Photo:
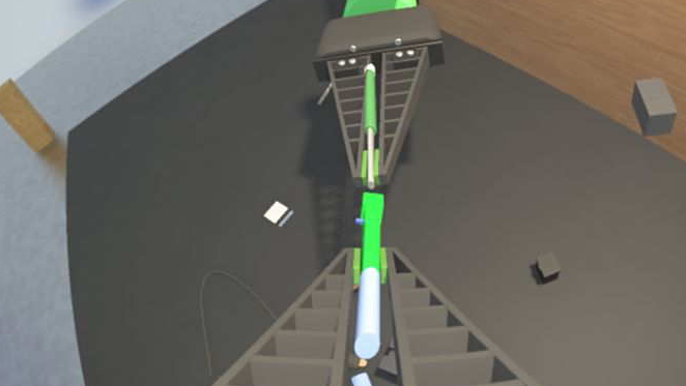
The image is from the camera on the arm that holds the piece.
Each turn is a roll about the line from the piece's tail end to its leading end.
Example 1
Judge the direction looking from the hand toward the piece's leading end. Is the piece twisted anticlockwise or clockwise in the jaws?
Clockwise
